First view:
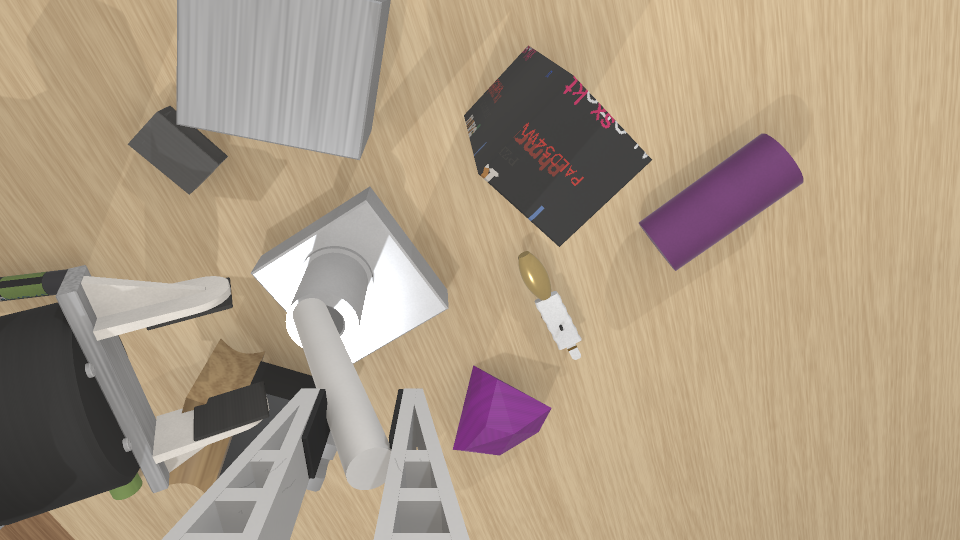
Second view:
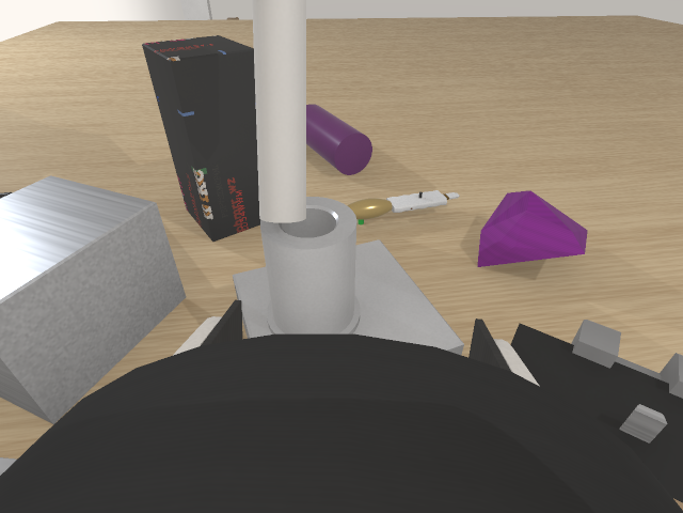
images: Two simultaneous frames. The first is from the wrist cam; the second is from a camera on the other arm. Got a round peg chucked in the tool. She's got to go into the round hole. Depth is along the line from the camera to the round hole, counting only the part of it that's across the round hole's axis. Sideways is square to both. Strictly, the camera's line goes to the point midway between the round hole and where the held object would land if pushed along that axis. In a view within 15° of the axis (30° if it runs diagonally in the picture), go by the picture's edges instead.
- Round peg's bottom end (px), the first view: [310, 313]
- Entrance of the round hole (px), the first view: [322, 324]
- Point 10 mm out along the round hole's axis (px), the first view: [317, 339]
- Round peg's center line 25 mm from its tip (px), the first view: [323, 347]
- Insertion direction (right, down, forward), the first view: [-0.08, -0.43, 0.90]
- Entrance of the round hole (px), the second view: [308, 220]
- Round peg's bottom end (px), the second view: [283, 217]
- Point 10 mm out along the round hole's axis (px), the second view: [307, 187]
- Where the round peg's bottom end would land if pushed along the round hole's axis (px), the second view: [283, 224]
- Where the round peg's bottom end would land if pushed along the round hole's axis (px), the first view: [311, 310]
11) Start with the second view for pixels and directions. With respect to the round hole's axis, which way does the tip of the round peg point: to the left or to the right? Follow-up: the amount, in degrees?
Left, 4°
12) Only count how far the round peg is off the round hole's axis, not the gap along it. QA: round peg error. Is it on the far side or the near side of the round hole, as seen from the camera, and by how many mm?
Near side, 1.3 mm
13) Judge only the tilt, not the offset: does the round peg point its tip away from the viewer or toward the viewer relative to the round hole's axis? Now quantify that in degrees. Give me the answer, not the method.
Toward, 20°
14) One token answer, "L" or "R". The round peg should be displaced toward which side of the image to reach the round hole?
R
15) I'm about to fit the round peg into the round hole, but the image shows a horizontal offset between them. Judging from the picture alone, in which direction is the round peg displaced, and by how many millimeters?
Left, 6.8 mm.
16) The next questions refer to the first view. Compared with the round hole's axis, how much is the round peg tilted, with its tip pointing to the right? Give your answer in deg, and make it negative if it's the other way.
-18
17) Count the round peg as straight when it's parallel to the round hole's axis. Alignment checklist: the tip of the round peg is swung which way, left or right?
left
